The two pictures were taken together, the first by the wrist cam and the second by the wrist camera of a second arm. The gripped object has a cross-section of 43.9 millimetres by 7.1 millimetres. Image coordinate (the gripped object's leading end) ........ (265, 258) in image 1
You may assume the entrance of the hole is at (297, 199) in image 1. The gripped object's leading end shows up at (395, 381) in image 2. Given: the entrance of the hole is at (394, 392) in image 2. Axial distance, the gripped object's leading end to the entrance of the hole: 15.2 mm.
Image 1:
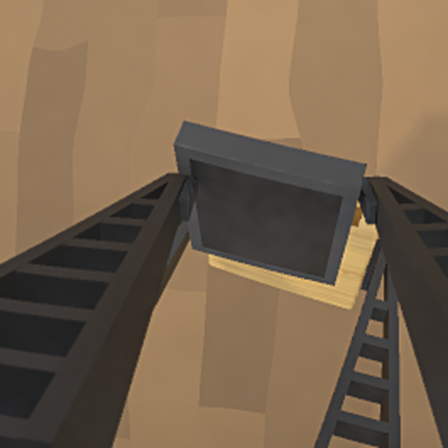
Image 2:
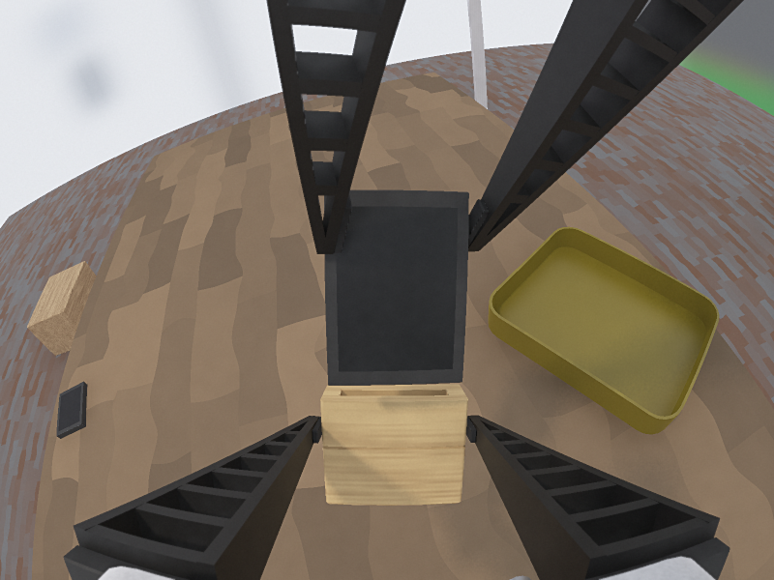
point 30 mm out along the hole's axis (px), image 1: (305, 146)
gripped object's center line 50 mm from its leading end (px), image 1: (268, 178)
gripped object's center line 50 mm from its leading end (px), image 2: (396, 227)
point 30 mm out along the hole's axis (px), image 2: (394, 322)
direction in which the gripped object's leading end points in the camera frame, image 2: [0.00, 0.99, 0.16]
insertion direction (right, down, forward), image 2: [0.00, 1.00, 0.06]
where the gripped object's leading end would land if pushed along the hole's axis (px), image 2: (395, 423)
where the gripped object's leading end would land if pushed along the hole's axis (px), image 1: (263, 280)
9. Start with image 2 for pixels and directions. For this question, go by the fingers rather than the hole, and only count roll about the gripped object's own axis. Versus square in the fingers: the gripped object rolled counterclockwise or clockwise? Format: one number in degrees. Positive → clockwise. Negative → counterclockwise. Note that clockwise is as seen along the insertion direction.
15
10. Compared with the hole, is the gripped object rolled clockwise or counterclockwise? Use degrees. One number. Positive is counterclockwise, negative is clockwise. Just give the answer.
4
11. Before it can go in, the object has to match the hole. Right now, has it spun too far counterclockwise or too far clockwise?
counterclockwise
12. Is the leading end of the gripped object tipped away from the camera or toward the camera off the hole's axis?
away
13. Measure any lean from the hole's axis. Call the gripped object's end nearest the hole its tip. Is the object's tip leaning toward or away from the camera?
It's leaning away from the camera.
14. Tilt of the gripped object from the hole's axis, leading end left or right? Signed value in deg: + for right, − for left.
0
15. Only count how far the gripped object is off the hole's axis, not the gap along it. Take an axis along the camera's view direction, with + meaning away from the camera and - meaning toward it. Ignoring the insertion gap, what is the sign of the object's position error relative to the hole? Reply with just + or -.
-
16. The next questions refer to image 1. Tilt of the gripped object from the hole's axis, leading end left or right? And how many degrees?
right, 1°
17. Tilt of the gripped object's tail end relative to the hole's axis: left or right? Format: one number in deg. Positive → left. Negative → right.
1
